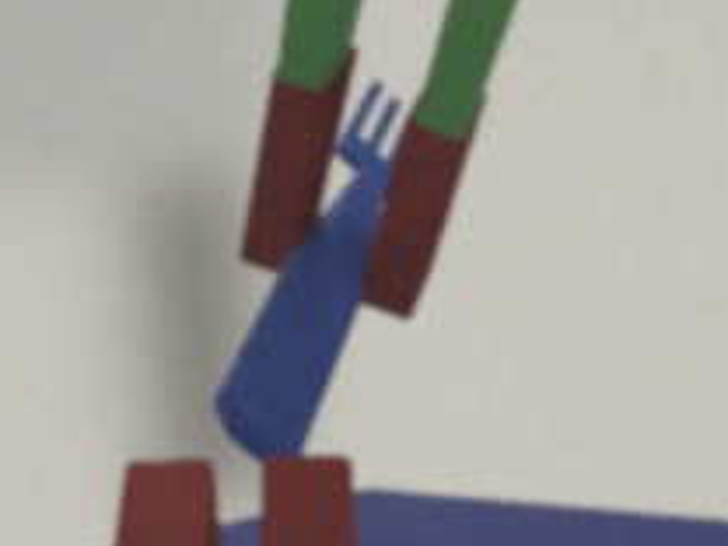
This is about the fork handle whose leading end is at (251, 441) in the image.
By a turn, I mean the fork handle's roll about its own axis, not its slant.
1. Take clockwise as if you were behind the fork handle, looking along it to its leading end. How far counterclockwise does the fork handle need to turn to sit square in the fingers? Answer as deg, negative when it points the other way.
-28
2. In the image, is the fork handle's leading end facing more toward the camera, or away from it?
toward
